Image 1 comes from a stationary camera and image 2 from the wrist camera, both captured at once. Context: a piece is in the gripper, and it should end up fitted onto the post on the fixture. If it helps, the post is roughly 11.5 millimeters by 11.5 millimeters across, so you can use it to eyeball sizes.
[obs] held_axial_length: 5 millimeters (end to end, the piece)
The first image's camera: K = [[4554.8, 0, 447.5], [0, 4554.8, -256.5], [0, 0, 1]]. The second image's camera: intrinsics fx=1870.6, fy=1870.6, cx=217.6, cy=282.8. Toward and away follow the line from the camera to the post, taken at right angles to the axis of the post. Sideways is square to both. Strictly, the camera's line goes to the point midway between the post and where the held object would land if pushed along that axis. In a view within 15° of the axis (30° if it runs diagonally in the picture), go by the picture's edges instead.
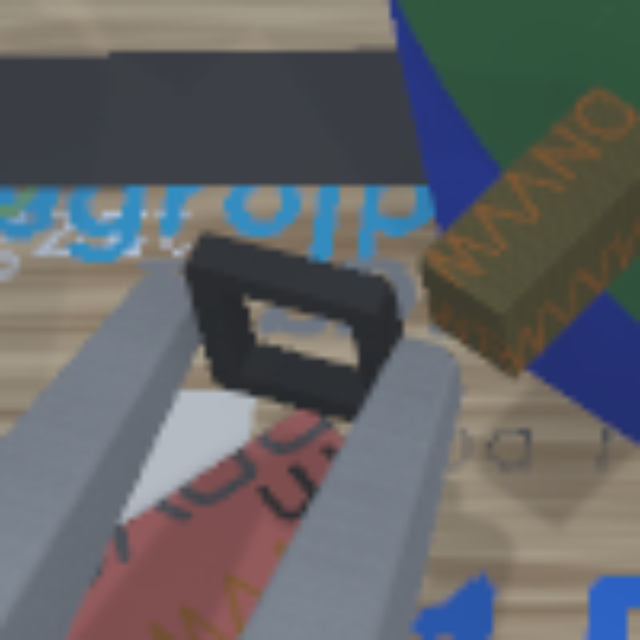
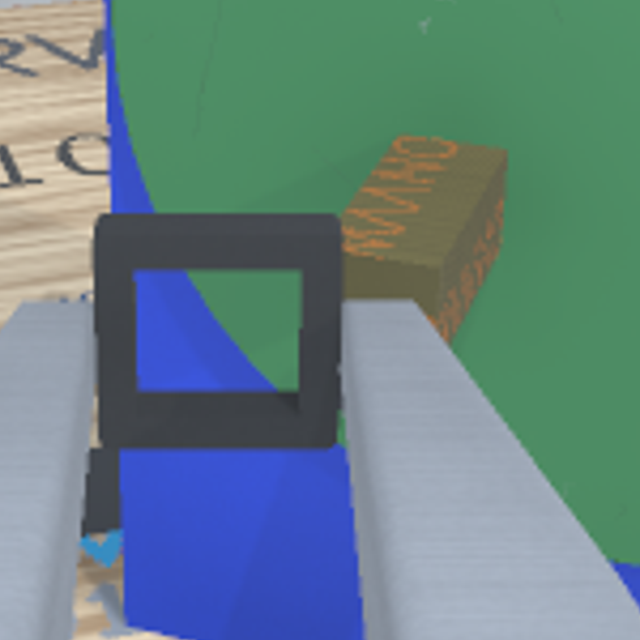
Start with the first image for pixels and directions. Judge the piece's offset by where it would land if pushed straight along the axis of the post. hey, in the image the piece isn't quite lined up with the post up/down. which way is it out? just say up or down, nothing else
up
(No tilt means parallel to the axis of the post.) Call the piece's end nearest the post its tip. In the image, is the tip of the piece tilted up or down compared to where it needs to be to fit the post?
up
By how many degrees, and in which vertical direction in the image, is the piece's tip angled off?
17° up
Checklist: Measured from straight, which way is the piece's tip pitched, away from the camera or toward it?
The tip is pitched 12° away from the camera.
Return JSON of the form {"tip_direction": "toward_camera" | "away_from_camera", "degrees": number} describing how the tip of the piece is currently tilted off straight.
{"tip_direction": "away_from_camera", "degrees": 12}
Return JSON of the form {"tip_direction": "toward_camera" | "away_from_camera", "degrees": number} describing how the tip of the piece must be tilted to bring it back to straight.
{"tip_direction": "toward_camera", "degrees": 12}
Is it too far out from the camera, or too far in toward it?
Too far out from the camera, 3.8 mm.
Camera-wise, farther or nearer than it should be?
Farther
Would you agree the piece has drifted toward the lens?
No
